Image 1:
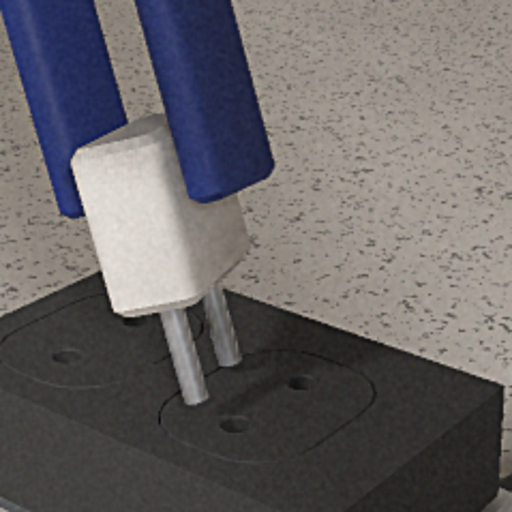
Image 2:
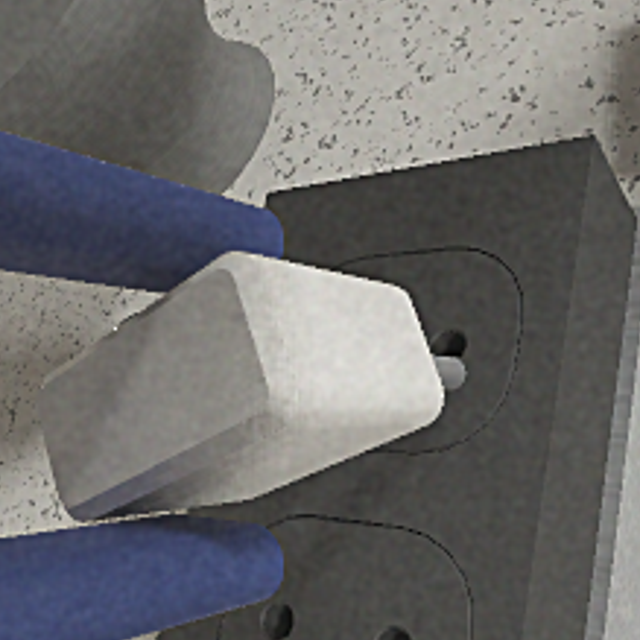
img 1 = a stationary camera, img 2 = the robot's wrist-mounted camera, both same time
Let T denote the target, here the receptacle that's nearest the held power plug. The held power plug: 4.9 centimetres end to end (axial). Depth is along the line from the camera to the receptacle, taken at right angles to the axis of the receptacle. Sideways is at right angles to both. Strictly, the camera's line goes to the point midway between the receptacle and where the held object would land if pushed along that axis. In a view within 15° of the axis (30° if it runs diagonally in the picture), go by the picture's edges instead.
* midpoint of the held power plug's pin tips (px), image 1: (215, 382)
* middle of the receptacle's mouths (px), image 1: (269, 402)
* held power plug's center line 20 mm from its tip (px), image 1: (186, 279)
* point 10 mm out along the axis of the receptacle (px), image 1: (269, 353)
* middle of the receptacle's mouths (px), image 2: (388, 348)
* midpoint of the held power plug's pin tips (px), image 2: (393, 400)
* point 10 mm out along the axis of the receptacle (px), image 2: (354, 321)
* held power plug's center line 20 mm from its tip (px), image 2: (312, 399)
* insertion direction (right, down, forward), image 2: [0.60, 0.32, 0.73]
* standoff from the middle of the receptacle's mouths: 2.9 mm
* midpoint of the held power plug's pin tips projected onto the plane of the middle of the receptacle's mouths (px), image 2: (403, 406)
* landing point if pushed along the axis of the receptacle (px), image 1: (215, 396)
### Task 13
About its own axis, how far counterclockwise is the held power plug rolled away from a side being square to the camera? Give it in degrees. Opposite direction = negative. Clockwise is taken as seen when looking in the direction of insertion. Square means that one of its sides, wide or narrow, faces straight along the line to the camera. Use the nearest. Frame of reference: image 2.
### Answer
22
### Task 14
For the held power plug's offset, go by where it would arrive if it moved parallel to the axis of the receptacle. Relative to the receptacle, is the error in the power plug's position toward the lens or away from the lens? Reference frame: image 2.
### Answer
Toward the lens
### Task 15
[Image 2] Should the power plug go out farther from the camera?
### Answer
Yes
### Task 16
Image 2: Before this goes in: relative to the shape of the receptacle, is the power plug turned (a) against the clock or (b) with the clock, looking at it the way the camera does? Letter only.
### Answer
a
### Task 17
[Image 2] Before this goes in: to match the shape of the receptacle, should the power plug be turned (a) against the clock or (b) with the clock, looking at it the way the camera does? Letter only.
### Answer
b
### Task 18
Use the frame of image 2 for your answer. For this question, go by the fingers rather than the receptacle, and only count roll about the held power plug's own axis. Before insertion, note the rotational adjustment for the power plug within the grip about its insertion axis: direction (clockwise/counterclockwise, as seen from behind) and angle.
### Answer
Clockwise, 22°
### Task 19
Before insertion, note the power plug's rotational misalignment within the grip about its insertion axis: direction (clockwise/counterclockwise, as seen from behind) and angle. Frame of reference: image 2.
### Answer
Counterclockwise, 22°
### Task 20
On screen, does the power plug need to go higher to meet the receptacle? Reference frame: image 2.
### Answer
Yes
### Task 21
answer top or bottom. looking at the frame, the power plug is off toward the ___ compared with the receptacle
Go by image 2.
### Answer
bottom
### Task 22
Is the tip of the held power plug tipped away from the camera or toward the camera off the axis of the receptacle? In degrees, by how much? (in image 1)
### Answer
12° toward
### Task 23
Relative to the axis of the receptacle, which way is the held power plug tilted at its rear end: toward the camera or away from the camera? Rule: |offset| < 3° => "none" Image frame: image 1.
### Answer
away
